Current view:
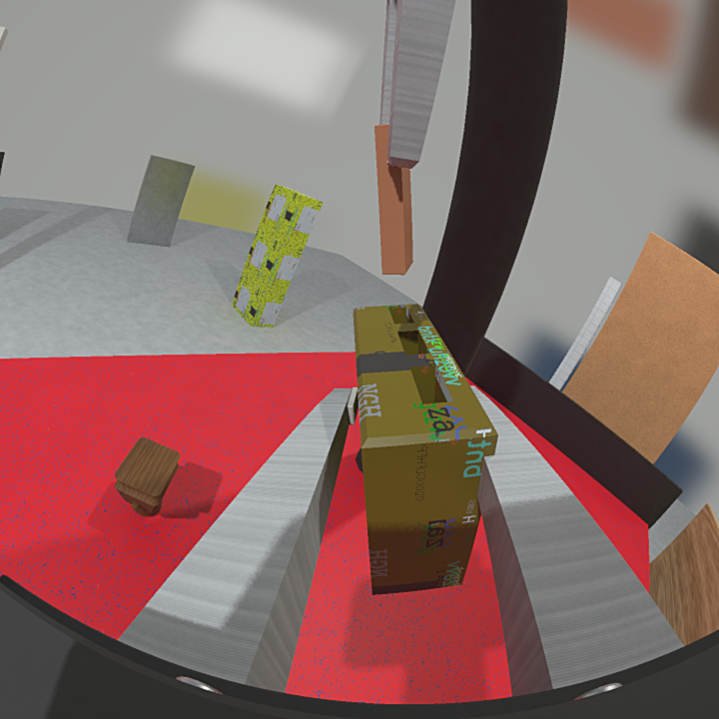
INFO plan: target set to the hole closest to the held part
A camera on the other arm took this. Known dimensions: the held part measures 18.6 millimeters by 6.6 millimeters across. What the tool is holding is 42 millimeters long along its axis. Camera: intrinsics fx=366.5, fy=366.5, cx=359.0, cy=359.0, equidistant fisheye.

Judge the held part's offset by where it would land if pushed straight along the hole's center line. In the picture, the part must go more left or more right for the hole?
More right

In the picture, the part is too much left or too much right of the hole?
Too much left

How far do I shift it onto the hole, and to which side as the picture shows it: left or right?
4 mm to the right
